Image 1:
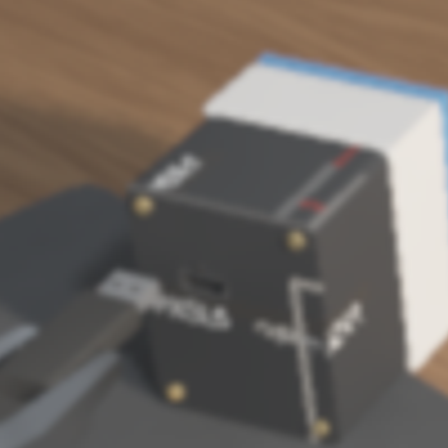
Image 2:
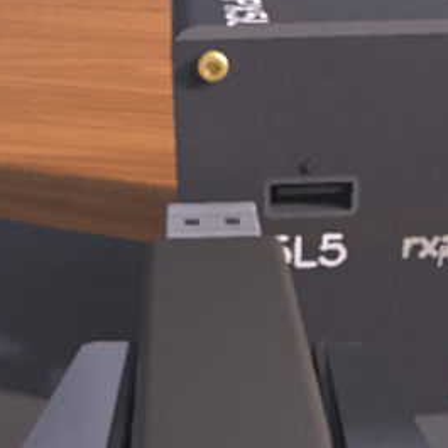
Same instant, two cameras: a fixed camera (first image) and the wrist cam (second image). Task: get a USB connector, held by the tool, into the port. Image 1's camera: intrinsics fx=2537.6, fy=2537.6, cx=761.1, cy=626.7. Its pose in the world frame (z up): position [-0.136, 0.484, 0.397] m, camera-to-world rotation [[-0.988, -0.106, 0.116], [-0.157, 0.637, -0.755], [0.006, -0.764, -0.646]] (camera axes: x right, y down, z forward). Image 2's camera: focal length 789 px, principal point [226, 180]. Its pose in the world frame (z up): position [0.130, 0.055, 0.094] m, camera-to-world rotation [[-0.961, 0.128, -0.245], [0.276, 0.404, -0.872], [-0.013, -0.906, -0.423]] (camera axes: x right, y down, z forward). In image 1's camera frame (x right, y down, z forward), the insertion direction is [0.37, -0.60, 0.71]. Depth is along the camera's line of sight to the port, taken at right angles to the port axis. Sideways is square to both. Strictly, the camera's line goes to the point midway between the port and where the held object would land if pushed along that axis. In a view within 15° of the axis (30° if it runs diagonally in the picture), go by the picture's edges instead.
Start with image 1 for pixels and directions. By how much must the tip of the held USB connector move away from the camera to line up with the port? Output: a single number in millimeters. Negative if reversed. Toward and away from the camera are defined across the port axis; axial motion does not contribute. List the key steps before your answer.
Image 1: leading end at [139, 283], port at [203, 285]
Image 2: leading end at [210, 216], port at [311, 197]
Let g be the gap along the axis, d the offset away from image 1's camera, and s the offset downward in image 1
s ≈ -11.3 mm
In image 1 it looks 11.4 mm out along the axis: 0.73 g + 0.69 d + 0.01 s = 11.4
In image 2 it looks -13.9 mm across the axis (right is positive): -0.89 d + 0.45 s = -13.9
Solving: g = 6.4 mm, d = 9.9 mm
Answer: -9.9
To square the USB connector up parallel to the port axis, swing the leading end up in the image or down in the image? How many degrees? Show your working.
Leading end at [139, 283]
50 mm back along its center line: [26, 386]
If it were straight, that would be at [26, 386]
The difference has a component of 0.0 px up in the image
At about 4.27 px/mm, that's 0.0 / 4.27 = 0.0 mm
Its tail end leans asin(0.0 / 50) = 0° that way
Answer: 0°
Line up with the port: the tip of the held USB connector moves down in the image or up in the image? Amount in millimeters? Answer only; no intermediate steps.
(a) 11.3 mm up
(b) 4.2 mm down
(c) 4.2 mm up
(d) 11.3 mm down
d
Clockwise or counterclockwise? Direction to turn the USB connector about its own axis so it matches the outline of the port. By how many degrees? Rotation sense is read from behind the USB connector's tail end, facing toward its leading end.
Counterclockwise, 1°
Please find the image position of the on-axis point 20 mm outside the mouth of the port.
[161, 325]
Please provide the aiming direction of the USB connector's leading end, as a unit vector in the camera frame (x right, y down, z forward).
[0.37, -0.60, 0.71]
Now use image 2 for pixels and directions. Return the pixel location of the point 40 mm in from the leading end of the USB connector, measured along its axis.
[227, 417]
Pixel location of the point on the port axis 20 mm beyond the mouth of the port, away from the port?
[336, 268]
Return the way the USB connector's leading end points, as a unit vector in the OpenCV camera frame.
[-0.06, -0.42, 0.90]
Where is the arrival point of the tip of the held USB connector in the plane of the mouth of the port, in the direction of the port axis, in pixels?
[209, 196]
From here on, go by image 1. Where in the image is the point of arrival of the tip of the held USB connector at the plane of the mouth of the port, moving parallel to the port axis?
[152, 270]
